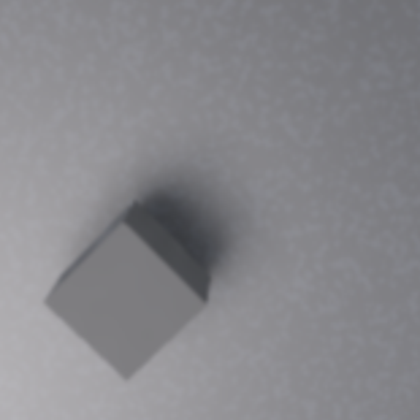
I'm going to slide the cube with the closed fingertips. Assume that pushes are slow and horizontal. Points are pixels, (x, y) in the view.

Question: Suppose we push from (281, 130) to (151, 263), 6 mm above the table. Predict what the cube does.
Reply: It slides along with almost no turn.
